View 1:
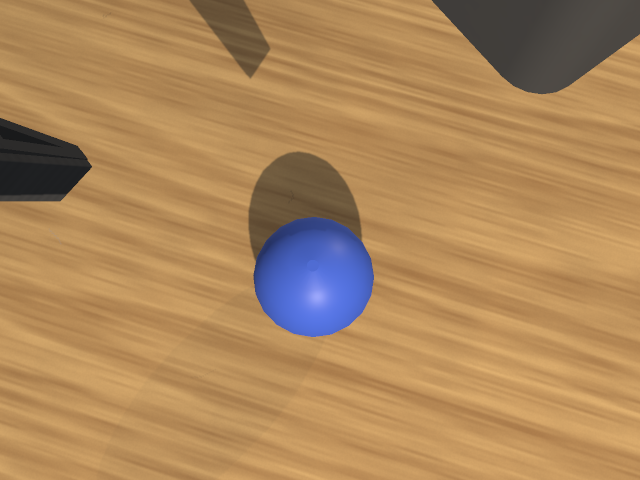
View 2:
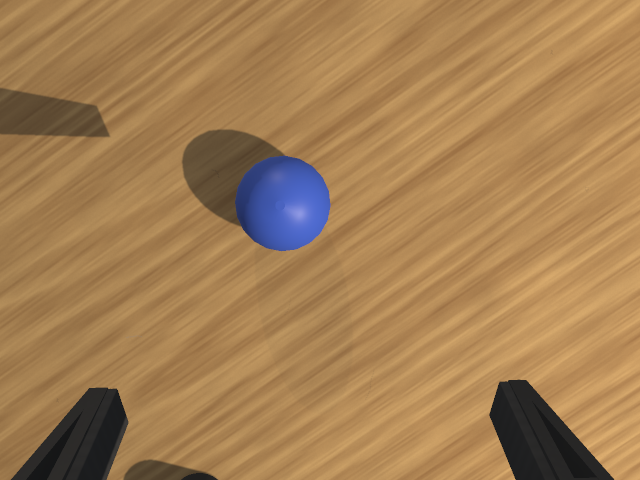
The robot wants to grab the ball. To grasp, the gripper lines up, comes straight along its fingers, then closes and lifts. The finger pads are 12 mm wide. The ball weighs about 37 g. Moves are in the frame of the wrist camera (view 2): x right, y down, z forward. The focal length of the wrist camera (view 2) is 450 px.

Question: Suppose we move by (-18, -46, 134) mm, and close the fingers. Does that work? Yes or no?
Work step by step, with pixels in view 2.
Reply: Open fingertips: (199, 226) and (363, 224)
Their height above the table: 20 mm
Way in: clear.
The fingers overlap it by 23 mm from their tips.
Width at the pads: 46 mm
Once gripped, the pads press on it about 20° from head-on.
Weight: about 37 g
Center of mass: (283, 203)
The pads can hold that.
Answer: Yes
